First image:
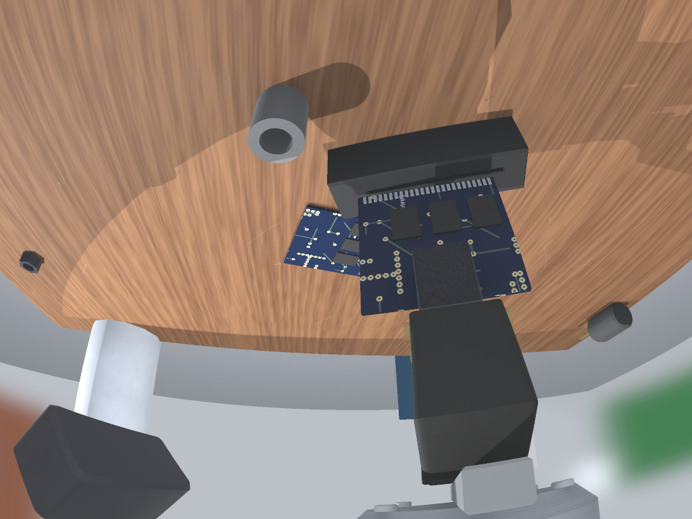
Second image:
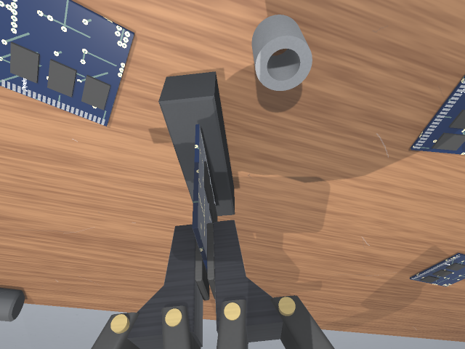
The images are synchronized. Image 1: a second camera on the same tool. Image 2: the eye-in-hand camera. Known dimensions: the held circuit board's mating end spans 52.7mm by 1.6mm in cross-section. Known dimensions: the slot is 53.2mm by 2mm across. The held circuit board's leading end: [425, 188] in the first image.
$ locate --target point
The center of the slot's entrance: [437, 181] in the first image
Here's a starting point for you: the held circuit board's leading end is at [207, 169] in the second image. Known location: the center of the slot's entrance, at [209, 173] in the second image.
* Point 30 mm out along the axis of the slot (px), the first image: [451, 245]
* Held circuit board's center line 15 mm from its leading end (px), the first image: [431, 217]
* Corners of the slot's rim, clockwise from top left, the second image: [196, 130], [201, 129], [219, 205], [215, 206]
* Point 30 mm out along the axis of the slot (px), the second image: [206, 224]
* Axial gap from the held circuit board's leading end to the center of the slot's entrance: 2.4 mm
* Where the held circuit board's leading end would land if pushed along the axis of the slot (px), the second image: [207, 166]
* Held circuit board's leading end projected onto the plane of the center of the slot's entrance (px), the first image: [424, 183]

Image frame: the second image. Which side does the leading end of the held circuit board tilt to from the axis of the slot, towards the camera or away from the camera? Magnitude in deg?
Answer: 1° away

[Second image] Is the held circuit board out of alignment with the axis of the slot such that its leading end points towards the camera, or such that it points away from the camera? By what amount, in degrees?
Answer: 1° away

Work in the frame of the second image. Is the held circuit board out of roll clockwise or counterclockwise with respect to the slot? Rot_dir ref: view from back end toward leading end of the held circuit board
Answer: Clockwise

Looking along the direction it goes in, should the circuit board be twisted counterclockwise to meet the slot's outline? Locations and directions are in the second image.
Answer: Yes.

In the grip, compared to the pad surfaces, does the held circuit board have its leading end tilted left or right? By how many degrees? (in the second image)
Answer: 0°

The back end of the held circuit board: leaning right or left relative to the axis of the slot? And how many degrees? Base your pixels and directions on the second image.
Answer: 3° right

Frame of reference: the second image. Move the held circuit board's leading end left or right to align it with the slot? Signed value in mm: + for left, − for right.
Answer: -1.3

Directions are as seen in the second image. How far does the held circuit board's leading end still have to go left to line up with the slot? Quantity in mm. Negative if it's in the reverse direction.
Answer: -1.3

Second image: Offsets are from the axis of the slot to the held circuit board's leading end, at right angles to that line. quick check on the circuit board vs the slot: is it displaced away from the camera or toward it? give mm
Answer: toward the camera, 4.6 mm

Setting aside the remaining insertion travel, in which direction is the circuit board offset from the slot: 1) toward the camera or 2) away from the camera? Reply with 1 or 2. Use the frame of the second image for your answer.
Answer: 1
